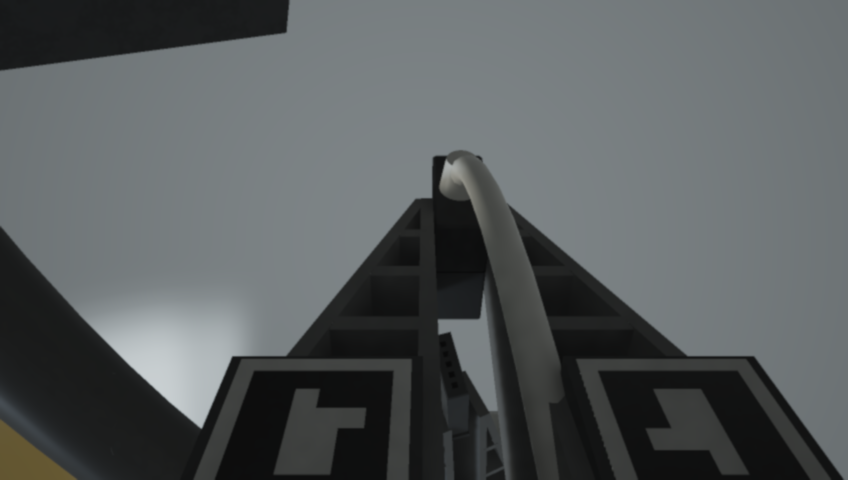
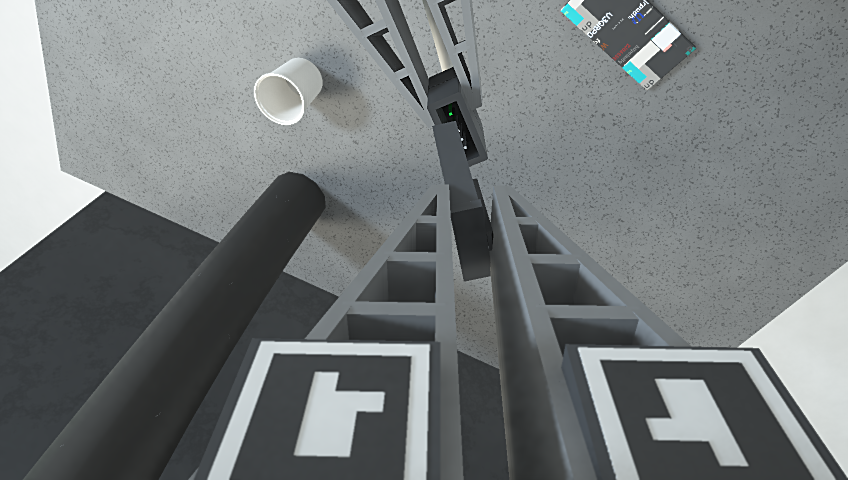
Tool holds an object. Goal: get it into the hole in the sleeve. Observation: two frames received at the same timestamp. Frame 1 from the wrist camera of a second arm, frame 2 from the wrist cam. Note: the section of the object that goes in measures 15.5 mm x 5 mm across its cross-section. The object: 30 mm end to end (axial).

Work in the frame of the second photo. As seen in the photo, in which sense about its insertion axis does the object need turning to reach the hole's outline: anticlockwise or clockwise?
anticlockwise

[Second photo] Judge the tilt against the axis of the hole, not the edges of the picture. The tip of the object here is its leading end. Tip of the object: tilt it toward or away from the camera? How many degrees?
Away, 9°

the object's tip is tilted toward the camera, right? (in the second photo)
yes

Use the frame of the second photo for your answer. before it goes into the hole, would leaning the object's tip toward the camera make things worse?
yes

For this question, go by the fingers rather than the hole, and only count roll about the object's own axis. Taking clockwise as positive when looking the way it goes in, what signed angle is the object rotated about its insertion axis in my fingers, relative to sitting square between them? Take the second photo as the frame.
-11°

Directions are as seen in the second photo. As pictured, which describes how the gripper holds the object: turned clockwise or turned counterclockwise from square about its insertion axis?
It's held turned counterclockwise from square.

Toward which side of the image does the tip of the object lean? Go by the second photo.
Left

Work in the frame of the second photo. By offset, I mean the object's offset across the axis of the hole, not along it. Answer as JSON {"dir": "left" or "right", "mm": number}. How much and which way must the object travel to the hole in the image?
{"dir": "right", "mm": 2}

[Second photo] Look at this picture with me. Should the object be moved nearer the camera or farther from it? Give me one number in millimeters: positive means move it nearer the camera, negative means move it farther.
-5 mm
